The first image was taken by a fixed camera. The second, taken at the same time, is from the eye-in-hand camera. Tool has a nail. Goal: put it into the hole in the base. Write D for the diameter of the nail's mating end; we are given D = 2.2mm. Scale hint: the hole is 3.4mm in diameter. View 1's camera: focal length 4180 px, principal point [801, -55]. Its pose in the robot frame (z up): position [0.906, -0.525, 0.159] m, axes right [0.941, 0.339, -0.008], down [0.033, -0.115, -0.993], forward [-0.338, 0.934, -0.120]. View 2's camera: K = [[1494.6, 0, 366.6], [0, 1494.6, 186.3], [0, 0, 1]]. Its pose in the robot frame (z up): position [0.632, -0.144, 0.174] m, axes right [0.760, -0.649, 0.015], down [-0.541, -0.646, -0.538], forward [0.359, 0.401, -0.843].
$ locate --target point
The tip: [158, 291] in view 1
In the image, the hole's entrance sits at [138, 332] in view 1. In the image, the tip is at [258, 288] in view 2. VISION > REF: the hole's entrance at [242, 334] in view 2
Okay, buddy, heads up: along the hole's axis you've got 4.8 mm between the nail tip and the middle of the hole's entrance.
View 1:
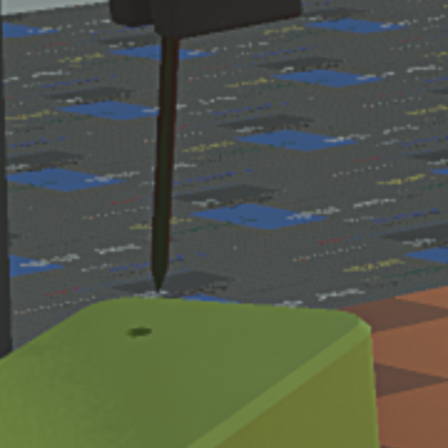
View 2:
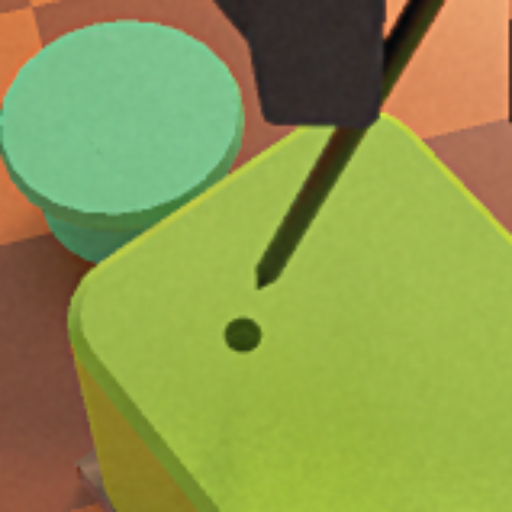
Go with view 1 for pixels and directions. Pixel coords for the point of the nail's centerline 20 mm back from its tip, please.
[165, 141]
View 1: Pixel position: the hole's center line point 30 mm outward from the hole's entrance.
[117, 89]
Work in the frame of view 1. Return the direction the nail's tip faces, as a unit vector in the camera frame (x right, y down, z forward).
[-0.10, 0.92, 0.39]
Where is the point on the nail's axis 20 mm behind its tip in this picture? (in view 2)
[322, 177]
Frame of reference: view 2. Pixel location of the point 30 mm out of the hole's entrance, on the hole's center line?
[248, 178]
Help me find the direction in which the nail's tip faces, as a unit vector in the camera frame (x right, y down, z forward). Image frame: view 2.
[-0.31, 0.48, 0.82]
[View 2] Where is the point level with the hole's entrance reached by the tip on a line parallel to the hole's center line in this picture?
[256, 309]
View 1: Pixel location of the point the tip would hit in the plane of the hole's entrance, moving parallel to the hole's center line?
[161, 330]
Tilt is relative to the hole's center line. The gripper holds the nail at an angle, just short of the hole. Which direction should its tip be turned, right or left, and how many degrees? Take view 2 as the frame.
Right, 12.9 degrees
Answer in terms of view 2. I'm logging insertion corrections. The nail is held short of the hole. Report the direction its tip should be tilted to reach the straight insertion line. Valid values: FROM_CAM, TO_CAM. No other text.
FROM_CAM
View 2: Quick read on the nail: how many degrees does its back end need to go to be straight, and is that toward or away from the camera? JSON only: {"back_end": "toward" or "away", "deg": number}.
{"back_end": "toward", "deg": 2.6}
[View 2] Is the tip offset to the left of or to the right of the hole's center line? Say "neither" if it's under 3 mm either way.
neither
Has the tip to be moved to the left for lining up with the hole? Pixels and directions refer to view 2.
Yes
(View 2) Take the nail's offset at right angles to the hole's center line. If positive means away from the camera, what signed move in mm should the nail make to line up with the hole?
-3 mm
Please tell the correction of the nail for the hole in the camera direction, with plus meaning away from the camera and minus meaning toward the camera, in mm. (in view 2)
-3 mm
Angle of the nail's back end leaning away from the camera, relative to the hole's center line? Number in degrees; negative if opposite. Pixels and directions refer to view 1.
-11.4
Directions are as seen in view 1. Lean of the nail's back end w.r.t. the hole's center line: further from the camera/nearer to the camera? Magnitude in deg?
11.4 degrees nearer
